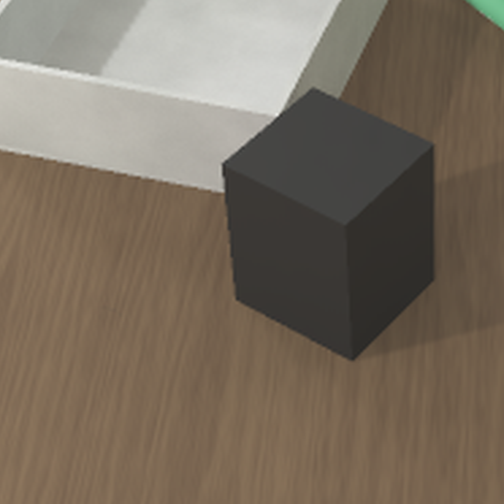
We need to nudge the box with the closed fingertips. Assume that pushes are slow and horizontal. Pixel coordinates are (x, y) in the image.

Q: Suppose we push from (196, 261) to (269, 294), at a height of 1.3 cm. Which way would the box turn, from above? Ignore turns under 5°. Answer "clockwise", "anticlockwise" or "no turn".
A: anticlockwise
